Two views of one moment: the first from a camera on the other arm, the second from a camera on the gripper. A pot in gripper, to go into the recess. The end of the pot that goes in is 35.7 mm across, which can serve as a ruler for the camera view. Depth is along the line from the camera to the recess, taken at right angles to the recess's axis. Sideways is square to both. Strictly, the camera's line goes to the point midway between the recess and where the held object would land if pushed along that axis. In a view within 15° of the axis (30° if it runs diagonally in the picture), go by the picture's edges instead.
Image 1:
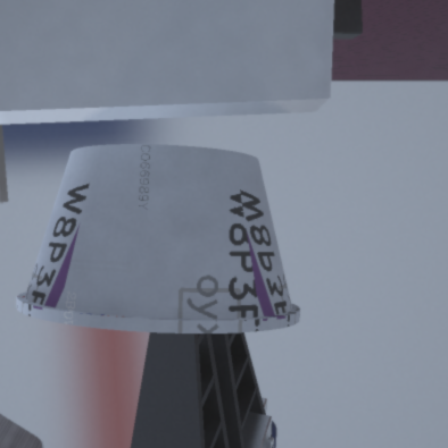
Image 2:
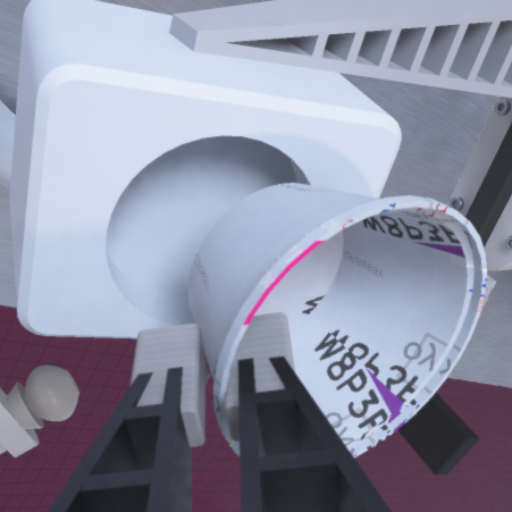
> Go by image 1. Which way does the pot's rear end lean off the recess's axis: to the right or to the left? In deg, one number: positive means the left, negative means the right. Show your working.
Leading end at (164, 157)
20 mm back along its center line: (160, 261)
If it were straight, that would be at (168, 258)
The difference has a component of 7.8 px to the left
At about 5.07 px/mm, that's 7.8 / 5.07 = 1.5 mm
Its rear end leans asin(1.5 / 20) = 4° that way, so its leading end points to the right
=> 4
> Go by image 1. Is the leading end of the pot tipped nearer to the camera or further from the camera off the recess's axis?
further
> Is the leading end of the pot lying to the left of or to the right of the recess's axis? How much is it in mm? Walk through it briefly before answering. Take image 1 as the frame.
Leading end at (164, 157), recess at (158, 112)
Gap along the axis ≈ 8.2 mm
Pushed straight in, it lands at (163, 114)
Its miss has a component of 5.0 px to the right
Scale that way ≈ 5.1 px/mm
Offset = 5.0 / 5.1 = 1.0 mm
=> 1.0 mm right
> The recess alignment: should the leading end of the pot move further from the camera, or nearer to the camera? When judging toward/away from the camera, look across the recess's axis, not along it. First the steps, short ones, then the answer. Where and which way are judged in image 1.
Image 1: leading end at (164, 157), recess at (158, 112)
Image 2: leading end at (269, 268), recess at (214, 240)
Let g be the gap along the axis, d the offset away from image 1's camera, and s the offset to the right in image 1
s ≈ 1.0 mm
In image 1 it looks 8.5 mm out along the axis: 1.0 g - 0.02 d = 8.5
In image 2 it looks 7.1 mm across the axis (right is positive): -0.81 d - 0.59 s = 7.1
Solving: g = 8.3 mm, d = -9.5 mm
=> further
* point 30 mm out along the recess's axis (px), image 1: (163, 255)
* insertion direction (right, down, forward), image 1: [-0.04, -0.97, -0.26]
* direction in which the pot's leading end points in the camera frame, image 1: [0.04, -1.00, -0.05]
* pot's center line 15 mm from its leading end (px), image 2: (312, 307)
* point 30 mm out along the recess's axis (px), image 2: (260, 330)
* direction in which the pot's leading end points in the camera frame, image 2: [-0.47, -0.53, 0.71]
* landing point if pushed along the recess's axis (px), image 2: (257, 247)
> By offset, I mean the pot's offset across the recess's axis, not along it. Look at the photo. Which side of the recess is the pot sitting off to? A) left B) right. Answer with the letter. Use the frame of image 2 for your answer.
B
